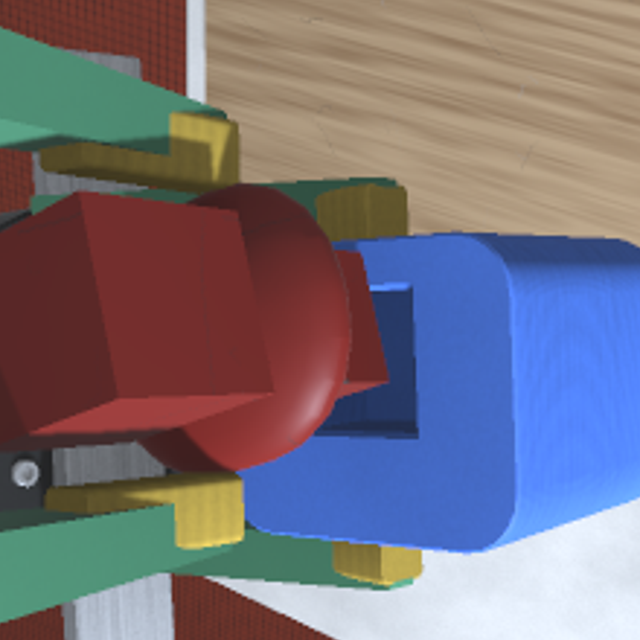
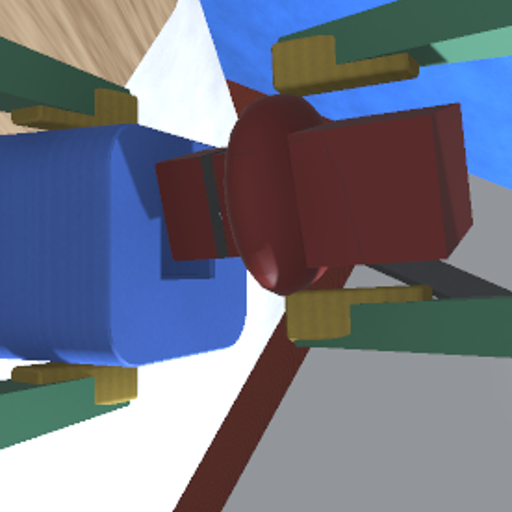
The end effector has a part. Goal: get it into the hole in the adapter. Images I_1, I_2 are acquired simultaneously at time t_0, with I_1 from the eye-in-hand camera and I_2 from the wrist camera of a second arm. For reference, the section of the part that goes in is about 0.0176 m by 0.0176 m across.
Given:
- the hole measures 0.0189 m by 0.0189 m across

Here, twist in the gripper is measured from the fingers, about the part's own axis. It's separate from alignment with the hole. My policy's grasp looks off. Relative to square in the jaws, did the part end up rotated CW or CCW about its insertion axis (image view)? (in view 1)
CCW
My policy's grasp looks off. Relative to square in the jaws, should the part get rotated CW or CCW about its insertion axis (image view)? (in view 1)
CW
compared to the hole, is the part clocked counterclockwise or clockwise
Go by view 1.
counterclockwise
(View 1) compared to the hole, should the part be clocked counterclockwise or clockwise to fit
clockwise
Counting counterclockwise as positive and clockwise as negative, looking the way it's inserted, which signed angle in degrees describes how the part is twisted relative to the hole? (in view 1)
15°
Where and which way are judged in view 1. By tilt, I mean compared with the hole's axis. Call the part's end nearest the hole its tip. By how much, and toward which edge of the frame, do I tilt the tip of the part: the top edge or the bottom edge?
3° toward the top edge
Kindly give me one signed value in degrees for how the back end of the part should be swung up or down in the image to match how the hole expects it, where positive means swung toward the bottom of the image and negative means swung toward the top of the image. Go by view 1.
+3°
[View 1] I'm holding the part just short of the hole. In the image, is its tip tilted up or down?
Down
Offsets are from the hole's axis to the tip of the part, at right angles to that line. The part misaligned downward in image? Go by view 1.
No
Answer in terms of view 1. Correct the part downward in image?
Yes
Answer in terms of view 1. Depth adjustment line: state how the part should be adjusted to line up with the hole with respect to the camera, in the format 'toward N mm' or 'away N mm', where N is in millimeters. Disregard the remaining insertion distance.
toward 3.0 mm
